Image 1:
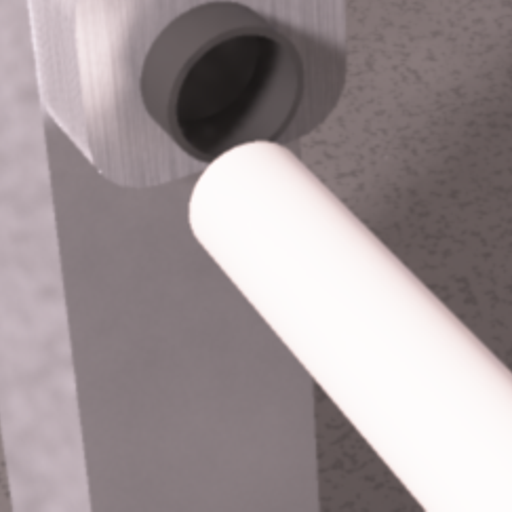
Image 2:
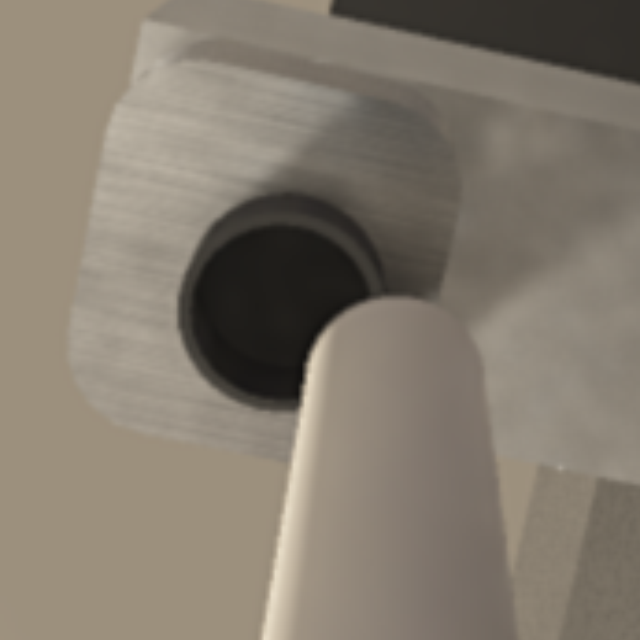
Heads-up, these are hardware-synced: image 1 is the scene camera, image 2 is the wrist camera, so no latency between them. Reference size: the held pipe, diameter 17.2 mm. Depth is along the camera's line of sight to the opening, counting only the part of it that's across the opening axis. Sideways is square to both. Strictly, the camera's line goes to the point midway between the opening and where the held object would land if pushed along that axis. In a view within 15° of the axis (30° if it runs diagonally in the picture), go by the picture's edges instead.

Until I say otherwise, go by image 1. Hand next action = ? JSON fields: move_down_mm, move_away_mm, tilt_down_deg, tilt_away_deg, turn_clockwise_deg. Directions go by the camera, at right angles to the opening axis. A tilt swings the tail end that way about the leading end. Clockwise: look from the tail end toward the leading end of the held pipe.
{"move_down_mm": -9.0, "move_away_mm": -8.7, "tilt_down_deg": -1, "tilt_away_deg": 2, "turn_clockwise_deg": 0}
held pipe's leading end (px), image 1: x=248, y=199
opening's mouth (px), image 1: x=237, y=96
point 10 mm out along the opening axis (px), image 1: x=271, y=127
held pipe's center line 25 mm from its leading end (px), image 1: x=333, y=291
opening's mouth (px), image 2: x=281, y=313
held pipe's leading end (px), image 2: x=396, y=381
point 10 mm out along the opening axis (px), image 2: x=275, y=342
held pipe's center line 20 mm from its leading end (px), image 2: x=395, y=461
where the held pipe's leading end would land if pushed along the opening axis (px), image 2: x=396, y=361
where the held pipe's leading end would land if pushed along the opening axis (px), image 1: x=227, y=177
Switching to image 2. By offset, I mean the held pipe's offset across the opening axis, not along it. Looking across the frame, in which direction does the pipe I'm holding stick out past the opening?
To the right.
